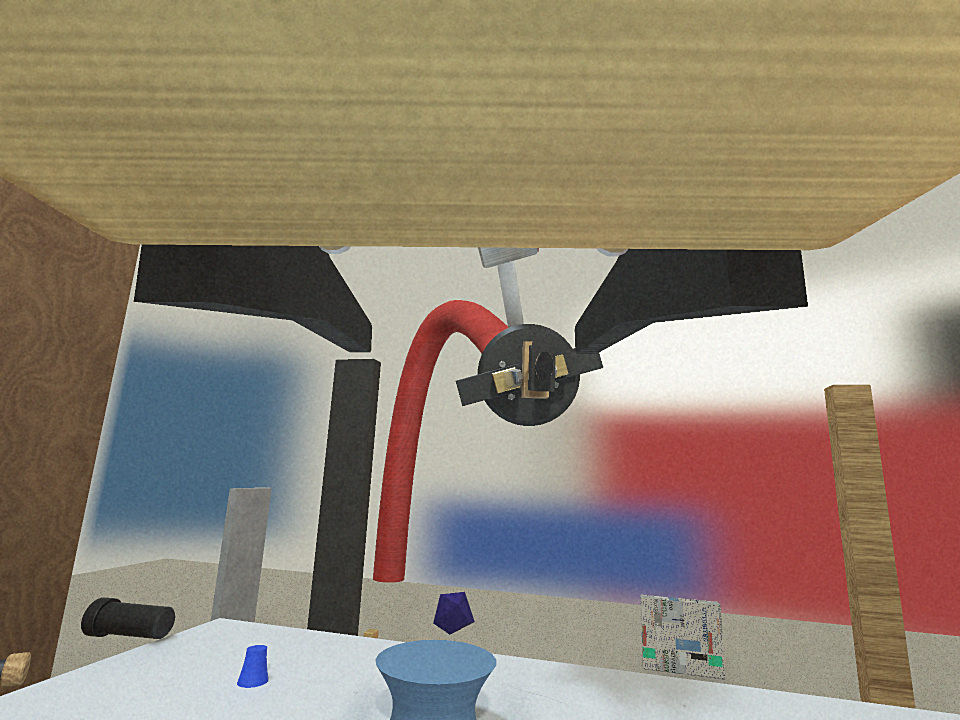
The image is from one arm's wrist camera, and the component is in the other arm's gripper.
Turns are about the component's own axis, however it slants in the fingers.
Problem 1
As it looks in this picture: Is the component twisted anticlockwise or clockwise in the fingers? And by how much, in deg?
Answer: 17° clockwise
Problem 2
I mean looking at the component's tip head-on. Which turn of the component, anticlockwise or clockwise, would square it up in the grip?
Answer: Anticlockwise
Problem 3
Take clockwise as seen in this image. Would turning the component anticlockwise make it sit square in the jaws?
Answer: Yes
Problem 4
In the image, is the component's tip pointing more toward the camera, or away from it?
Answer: Toward
